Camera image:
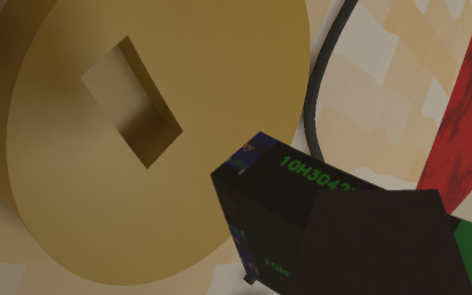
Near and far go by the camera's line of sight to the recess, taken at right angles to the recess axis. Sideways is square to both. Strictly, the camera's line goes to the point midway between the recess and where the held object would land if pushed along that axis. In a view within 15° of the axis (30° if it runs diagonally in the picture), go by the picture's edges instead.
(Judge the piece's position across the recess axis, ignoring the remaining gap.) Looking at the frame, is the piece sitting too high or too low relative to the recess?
Too low
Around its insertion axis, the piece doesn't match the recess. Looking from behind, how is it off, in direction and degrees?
Clockwise by 12.3°
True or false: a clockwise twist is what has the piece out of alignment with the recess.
True
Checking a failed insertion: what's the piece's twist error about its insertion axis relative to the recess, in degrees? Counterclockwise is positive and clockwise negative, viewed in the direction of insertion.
-12.3°
